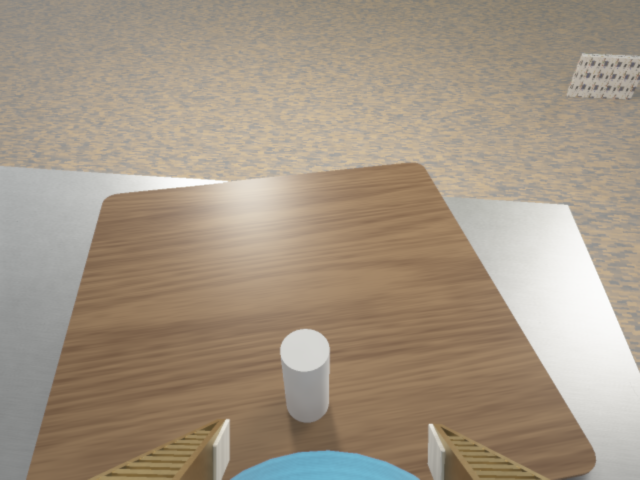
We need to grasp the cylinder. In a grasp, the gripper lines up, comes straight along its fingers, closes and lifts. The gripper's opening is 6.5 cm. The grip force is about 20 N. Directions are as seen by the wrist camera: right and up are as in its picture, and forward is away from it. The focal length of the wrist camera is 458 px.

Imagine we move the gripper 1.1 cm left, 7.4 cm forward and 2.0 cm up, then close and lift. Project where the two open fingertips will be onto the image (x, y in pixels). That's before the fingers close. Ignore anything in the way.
[236, 332] and [369, 334]

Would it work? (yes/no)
yes
